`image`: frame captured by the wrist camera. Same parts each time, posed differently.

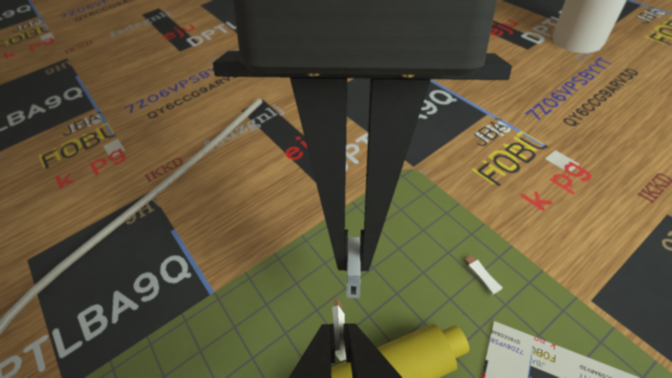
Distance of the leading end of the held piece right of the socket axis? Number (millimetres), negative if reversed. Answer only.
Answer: -7.4

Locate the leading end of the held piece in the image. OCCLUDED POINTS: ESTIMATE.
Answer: (338, 302)

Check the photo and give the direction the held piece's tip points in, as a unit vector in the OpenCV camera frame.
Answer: [-0.03, -0.57, 0.82]

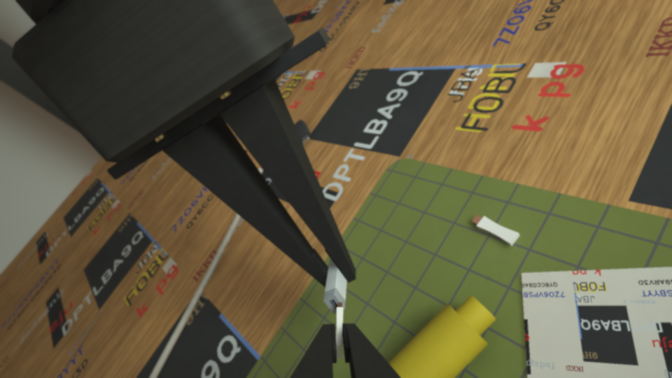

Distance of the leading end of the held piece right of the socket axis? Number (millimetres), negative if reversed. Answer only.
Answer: 3.0

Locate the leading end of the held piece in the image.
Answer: (340, 306)

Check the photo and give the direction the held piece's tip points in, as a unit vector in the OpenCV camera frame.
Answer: [0.03, -0.43, 0.90]

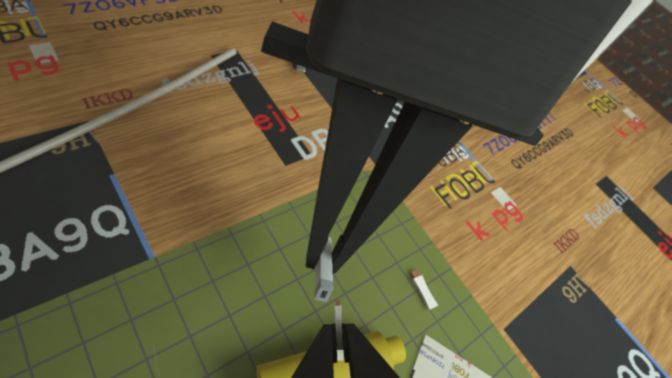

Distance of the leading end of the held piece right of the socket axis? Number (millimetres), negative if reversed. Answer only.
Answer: 7.0

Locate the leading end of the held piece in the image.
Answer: (337, 302)

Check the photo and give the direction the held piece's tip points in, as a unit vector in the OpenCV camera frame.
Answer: [-0.02, -0.56, 0.83]

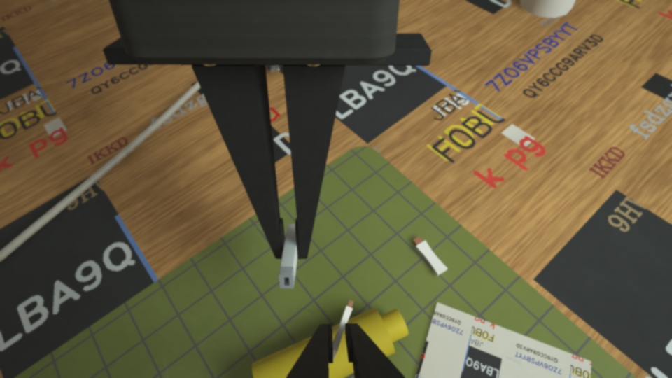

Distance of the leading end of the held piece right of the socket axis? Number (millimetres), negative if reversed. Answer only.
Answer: 31.9

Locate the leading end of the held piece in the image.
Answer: (350, 303)

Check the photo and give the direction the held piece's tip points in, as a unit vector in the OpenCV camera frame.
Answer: [0.31, -0.55, 0.77]

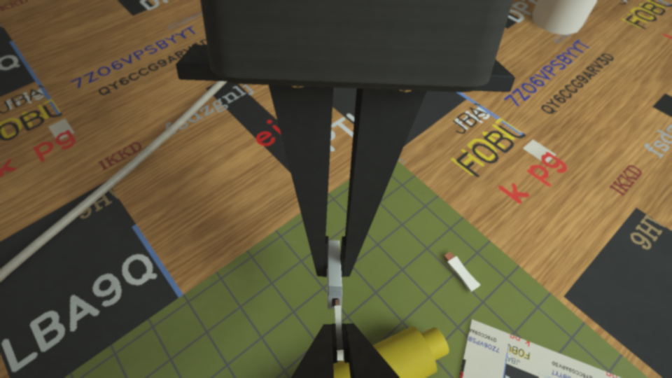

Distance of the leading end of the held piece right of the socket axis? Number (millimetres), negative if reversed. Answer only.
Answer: 1.2

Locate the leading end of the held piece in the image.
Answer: (337, 302)

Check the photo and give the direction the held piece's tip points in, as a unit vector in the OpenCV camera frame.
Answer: [-0.03, -0.57, 0.82]
